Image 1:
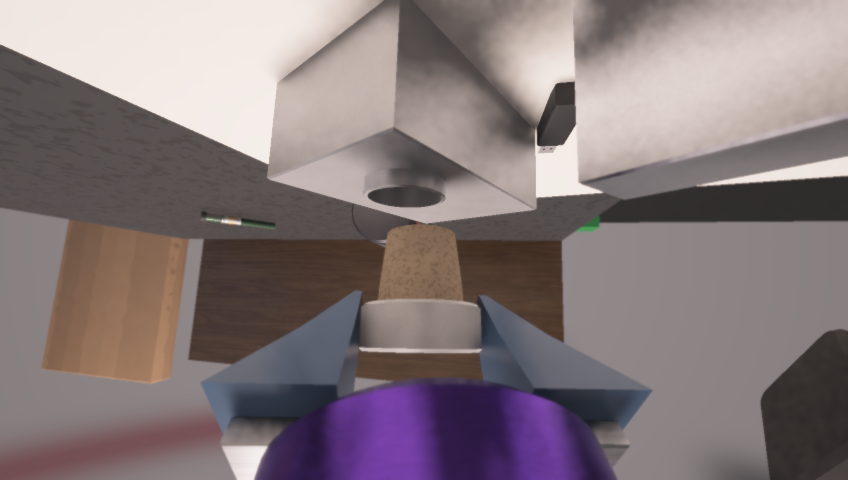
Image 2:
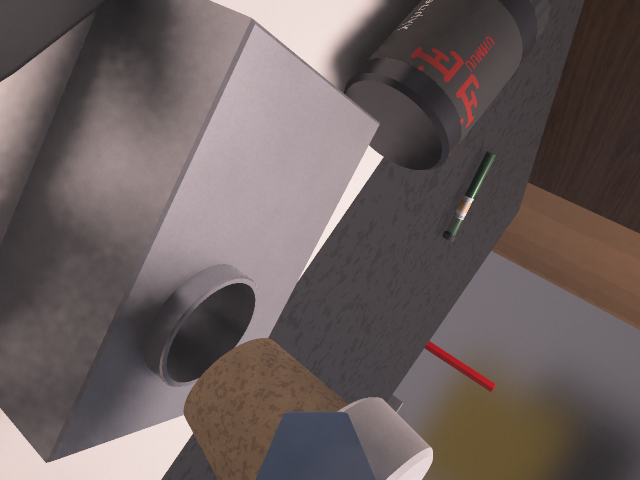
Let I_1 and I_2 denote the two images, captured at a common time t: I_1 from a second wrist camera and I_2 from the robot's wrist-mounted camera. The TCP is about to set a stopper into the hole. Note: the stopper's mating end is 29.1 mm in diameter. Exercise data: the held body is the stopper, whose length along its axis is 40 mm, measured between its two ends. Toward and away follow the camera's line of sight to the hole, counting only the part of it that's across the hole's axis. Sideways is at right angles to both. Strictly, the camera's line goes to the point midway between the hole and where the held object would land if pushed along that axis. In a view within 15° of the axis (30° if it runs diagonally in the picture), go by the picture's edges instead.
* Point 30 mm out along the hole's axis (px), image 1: (401, 273)
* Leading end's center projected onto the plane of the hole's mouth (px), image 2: (185, 340)
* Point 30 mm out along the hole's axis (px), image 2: (304, 406)
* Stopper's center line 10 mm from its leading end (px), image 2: (260, 414)
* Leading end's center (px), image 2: (233, 381)
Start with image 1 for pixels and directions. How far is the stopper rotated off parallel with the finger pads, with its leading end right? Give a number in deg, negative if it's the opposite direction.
-1
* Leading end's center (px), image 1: (421, 236)
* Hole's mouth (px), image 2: (214, 333)
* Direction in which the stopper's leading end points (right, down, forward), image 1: [0.01, -0.96, 0.30]
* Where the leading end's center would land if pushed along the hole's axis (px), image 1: (422, 193)
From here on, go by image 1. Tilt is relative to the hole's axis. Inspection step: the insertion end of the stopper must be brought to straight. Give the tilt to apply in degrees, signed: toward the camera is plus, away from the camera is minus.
9°
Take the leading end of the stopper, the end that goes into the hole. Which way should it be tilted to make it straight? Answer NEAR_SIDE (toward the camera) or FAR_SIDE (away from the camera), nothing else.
NEAR_SIDE
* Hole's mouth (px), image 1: (404, 198)
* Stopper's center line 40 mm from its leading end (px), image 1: (420, 350)
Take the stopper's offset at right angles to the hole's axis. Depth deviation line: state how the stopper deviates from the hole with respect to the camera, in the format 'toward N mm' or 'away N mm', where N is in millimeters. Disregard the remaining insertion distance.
toward 7 mm
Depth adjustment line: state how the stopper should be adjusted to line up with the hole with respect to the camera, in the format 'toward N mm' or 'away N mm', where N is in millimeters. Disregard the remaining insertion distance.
away 7 mm
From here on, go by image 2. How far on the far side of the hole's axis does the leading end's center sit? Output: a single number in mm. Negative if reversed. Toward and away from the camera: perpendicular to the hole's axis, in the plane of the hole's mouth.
-8
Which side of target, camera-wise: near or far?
Near.
